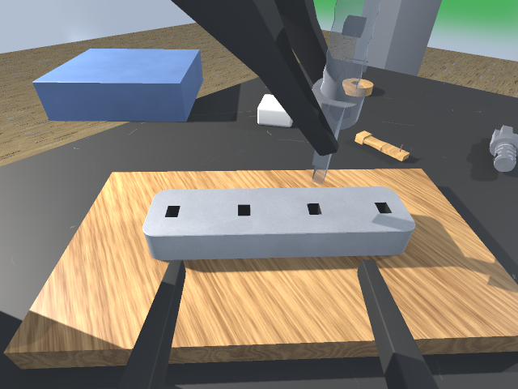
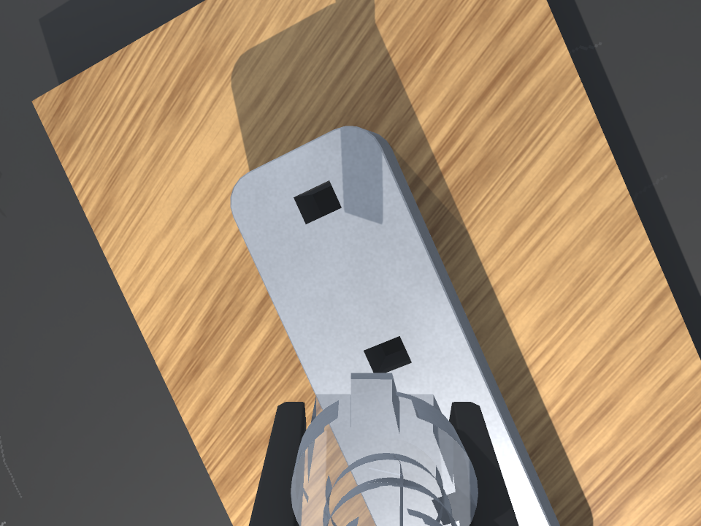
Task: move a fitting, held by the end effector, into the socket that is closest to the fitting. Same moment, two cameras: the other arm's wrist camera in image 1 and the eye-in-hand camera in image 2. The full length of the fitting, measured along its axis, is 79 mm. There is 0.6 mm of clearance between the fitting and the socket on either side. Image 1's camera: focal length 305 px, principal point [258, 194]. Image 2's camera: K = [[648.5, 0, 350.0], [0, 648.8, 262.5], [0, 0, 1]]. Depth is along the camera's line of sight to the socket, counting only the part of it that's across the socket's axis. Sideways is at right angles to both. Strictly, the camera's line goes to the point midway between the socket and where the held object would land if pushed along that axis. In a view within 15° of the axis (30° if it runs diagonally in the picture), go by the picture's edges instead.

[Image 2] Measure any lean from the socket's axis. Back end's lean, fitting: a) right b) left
a
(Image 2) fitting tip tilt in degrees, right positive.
-8
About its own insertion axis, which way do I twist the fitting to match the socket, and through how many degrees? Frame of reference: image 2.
Counterclockwise, through 25 degrees.
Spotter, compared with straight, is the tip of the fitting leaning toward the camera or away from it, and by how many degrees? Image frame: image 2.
Away from the camera, 8°
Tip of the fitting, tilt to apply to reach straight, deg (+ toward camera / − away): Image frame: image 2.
8°
